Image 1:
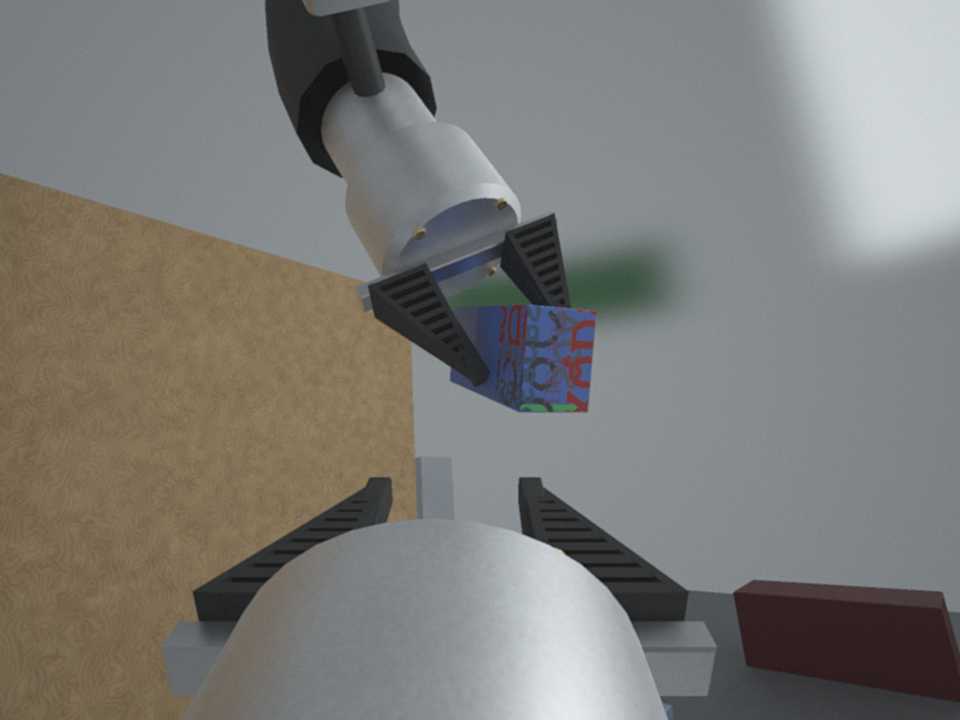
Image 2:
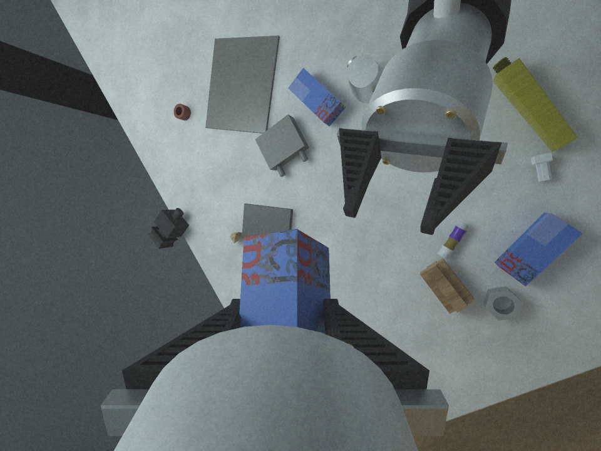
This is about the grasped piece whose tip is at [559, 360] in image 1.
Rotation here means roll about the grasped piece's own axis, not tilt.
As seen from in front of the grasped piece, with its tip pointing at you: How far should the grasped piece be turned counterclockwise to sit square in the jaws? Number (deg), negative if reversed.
+26

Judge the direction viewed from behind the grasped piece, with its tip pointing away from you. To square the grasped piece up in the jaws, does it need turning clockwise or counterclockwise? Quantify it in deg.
26° clockwise
